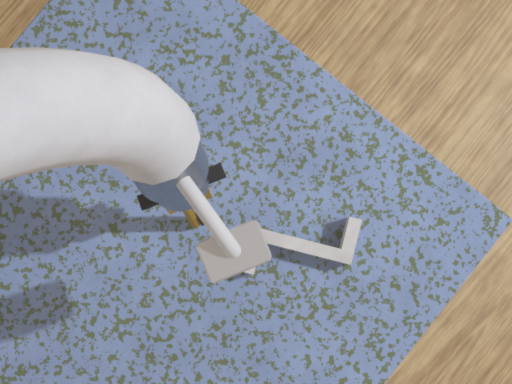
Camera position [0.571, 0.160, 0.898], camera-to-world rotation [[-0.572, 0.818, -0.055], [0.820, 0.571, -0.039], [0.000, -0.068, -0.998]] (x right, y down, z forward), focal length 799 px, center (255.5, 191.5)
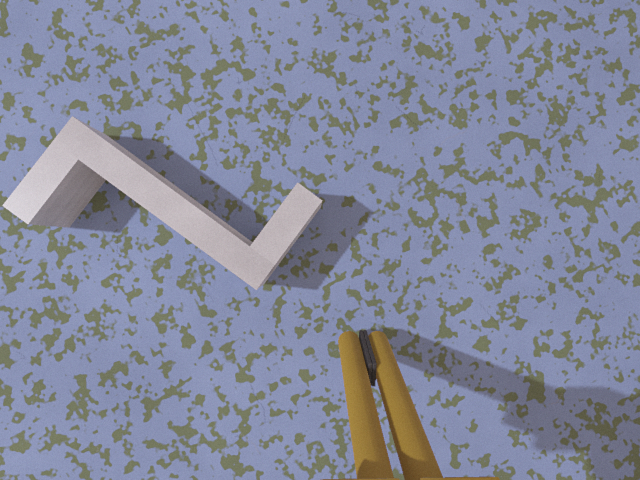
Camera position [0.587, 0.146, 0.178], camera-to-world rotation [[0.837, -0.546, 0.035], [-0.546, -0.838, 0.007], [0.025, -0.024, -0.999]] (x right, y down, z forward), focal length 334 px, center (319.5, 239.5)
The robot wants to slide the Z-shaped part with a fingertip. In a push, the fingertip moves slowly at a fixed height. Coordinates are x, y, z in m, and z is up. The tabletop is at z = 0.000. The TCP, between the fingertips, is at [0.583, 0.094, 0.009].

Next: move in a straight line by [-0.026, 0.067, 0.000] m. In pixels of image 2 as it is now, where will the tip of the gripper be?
[245, 257]

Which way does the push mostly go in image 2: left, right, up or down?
left

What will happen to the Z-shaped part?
It slides along with almost no turn.

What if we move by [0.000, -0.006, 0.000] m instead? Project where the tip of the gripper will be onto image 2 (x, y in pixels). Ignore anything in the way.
[368, 349]
